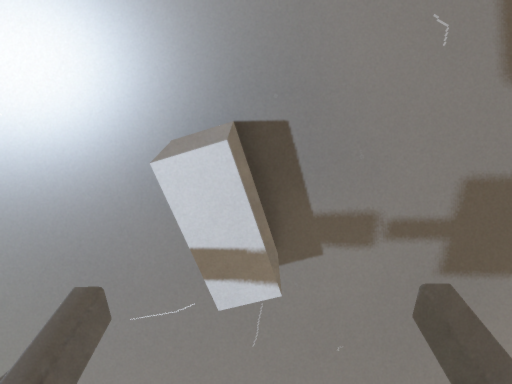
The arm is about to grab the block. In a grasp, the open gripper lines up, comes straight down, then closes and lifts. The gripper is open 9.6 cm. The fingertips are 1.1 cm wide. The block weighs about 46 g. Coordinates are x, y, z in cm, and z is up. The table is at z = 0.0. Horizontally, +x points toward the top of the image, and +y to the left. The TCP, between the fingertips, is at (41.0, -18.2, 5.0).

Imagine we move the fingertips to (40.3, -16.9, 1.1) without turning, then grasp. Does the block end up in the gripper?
Yes
